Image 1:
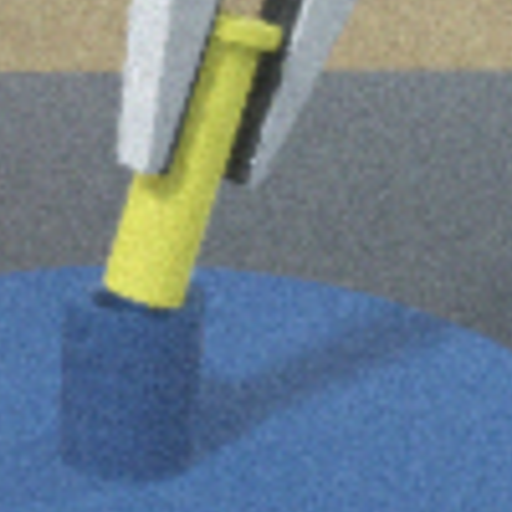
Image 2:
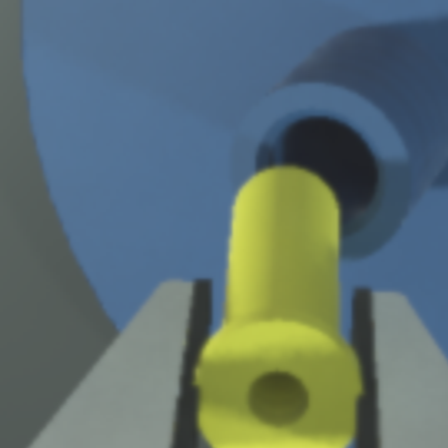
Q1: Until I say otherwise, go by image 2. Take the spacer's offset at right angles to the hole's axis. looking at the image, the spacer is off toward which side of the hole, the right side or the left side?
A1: the left side

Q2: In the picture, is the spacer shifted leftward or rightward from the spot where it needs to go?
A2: It's shifted leftward.

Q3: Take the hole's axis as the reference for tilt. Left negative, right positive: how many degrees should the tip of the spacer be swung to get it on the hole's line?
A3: 16°

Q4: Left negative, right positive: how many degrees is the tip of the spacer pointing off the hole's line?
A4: -16°

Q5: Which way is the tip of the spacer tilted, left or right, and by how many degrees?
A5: Left, 16 degrees

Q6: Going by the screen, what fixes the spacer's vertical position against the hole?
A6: Bring it higher

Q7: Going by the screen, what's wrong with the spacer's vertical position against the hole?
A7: It's low

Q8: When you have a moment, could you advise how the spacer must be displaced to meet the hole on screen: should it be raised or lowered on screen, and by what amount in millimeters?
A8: Raised, 4 mm

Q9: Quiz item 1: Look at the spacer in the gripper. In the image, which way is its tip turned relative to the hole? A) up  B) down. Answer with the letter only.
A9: A
